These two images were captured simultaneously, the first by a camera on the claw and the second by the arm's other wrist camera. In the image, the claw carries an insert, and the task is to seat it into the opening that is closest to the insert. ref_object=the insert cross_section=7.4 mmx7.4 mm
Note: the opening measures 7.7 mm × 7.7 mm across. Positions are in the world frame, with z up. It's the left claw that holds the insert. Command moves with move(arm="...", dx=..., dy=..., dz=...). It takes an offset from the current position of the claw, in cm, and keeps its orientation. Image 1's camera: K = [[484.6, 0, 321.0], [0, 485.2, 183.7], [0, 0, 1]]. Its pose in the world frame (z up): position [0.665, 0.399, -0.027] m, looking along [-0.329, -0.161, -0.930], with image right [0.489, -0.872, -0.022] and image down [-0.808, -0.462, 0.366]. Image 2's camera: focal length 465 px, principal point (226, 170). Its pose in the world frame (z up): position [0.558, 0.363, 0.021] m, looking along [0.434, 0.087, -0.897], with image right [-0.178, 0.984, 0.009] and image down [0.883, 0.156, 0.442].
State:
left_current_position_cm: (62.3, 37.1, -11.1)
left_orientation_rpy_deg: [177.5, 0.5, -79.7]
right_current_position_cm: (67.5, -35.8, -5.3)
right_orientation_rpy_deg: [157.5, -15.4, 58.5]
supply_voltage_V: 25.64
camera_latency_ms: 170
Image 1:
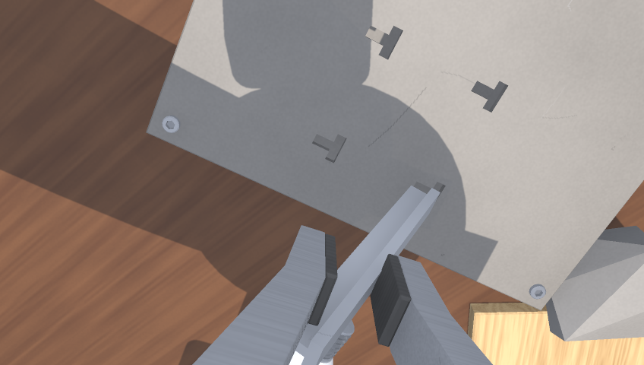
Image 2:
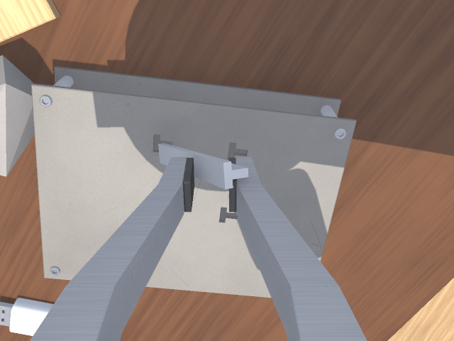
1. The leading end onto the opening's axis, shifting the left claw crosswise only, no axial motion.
move(arm="left", dx=0.0, dy=-0.3, dz=0.0)

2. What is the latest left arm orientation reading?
[177.5, 0.5, -79.7]
